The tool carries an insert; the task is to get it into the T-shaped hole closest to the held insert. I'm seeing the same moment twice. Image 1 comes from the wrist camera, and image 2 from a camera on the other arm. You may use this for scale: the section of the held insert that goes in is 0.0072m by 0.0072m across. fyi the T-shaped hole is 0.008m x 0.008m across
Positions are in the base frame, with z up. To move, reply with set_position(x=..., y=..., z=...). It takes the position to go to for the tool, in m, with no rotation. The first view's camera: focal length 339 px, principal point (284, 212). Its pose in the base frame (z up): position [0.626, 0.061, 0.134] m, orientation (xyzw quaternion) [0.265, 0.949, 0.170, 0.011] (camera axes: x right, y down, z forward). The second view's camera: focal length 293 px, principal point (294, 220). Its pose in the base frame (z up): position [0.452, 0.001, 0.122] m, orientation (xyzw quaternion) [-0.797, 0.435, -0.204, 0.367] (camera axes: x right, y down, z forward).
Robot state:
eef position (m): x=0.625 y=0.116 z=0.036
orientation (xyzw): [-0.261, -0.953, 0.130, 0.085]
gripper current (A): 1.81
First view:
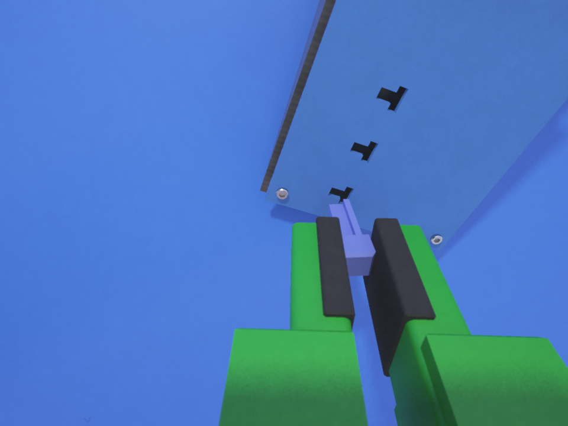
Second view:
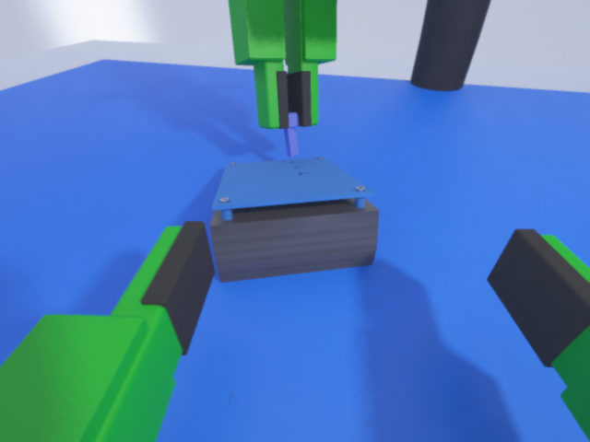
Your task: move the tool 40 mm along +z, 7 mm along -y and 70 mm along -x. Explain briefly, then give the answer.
Now at x=0.625 y=0.116 z=0.036
Move by x=-0.070 y=-0.007 z=0.040
x: 0.625 - 0.070 = 0.555
y: 0.116 - 0.007 = 0.109
z: 0.036 + 0.040 = 0.076
Answer: set_position(x=0.555, y=0.109, z=0.076)
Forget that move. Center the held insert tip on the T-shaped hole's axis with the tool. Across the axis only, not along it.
set_position(x=0.623, y=0.114, z=0.037)
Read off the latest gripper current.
1.81 A
